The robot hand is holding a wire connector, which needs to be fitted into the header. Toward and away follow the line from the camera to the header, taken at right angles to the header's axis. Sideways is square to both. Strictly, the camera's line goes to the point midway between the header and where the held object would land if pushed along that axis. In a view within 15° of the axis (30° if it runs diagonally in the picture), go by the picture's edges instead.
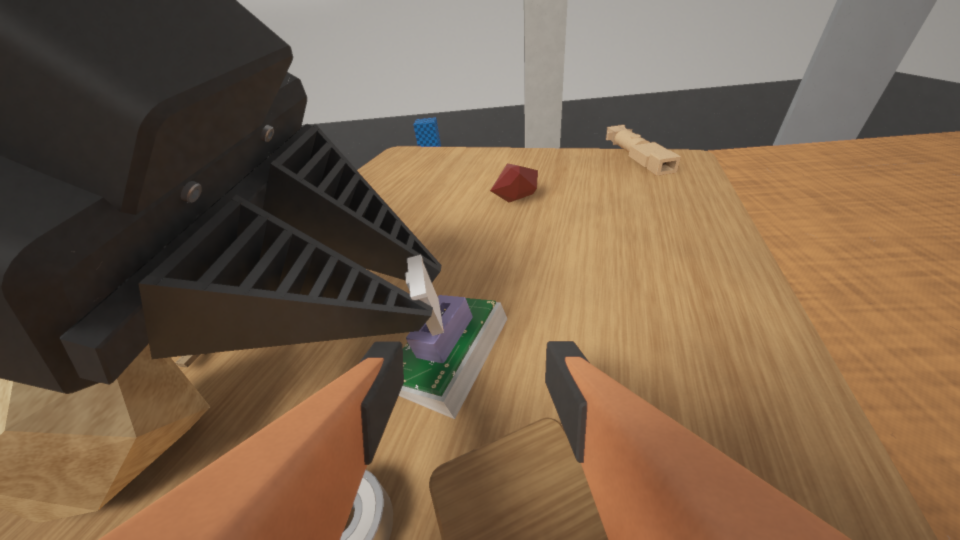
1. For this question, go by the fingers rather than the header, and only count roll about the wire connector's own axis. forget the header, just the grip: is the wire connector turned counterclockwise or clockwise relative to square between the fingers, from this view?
counterclockwise

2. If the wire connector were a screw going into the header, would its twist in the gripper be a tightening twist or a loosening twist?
It would be a loosening twist of 15 degrees.

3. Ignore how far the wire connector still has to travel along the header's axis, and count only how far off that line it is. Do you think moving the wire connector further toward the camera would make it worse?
Yes

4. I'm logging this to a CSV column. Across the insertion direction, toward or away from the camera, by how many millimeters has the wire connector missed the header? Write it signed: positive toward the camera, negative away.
3.7

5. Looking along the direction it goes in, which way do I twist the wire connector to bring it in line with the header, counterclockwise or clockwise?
Twist it 35° clockwise.

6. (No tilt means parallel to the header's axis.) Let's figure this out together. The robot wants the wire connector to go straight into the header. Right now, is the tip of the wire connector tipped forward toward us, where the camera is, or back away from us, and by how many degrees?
Back away from us, 15 degrees.

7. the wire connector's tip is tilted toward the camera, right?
no
